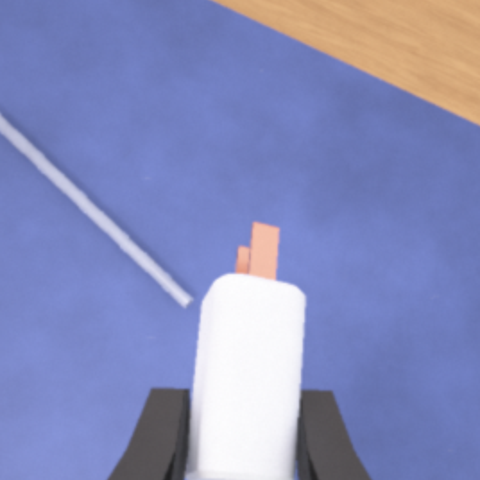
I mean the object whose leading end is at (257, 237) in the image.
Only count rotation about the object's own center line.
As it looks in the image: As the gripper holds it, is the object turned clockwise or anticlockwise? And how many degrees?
clockwise, 15.7°
